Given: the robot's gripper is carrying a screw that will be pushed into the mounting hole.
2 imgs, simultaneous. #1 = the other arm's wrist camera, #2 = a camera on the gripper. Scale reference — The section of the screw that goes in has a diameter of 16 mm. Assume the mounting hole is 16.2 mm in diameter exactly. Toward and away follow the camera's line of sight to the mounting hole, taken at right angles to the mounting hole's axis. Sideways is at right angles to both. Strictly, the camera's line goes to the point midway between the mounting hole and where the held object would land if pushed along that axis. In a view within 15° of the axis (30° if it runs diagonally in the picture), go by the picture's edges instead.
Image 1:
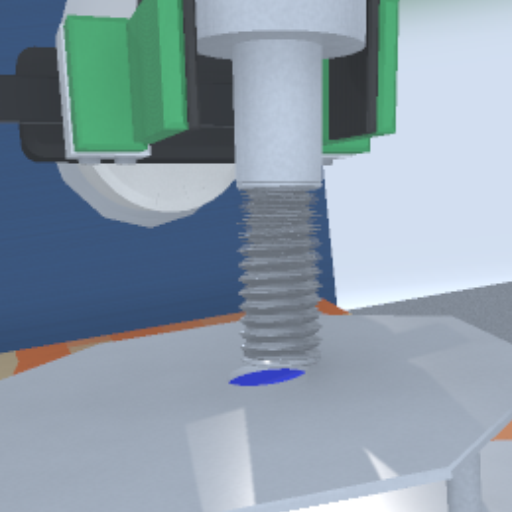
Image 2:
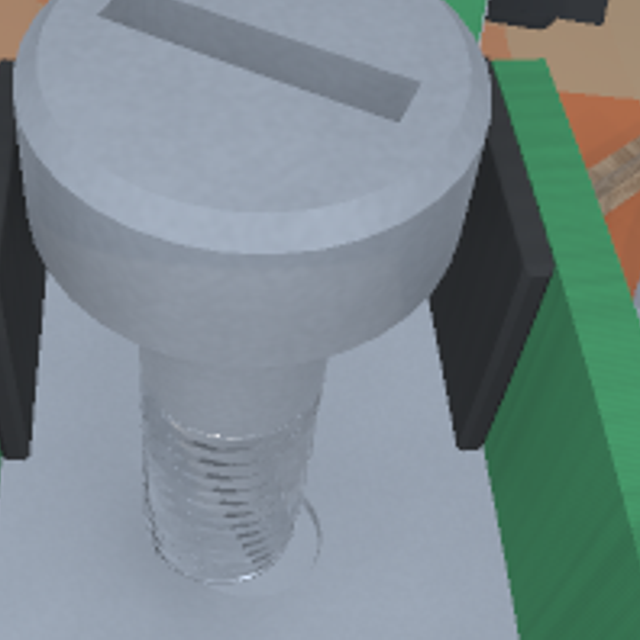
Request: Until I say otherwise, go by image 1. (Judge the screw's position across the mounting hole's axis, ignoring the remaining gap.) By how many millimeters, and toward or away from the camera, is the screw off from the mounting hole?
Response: 1 mm away from the camera.

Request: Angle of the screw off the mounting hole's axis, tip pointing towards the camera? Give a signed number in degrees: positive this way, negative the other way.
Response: +4

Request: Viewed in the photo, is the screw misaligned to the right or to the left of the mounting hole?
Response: Right

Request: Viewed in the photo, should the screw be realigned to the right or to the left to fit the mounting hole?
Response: Left

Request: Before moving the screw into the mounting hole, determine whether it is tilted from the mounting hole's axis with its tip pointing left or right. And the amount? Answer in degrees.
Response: left, 7°

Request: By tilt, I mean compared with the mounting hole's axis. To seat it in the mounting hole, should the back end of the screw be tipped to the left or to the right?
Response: left

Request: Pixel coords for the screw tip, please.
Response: [281, 360]

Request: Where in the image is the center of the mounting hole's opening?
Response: [266, 372]

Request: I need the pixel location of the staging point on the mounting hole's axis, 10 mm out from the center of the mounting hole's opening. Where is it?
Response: [259, 321]

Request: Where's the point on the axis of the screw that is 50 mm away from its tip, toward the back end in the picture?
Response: [277, 75]

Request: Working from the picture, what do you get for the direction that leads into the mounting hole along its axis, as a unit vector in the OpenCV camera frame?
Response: [0.12, 0.92, 0.37]

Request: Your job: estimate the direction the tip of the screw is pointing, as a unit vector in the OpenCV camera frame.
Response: [0.01, 0.95, 0.31]

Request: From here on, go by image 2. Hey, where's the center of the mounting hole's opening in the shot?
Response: [247, 531]

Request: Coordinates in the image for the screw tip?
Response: [219, 521]

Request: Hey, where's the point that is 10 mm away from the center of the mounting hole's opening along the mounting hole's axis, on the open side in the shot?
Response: [265, 488]

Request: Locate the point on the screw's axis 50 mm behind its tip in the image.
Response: [243, 227]

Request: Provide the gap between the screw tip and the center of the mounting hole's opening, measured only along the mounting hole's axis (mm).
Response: 2 mm

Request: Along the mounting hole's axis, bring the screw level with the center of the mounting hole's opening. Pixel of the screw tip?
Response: [216, 529]

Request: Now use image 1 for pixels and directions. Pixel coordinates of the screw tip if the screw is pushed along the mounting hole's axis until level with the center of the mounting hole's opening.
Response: [282, 369]

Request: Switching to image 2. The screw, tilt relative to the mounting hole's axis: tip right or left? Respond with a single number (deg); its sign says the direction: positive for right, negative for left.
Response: +6
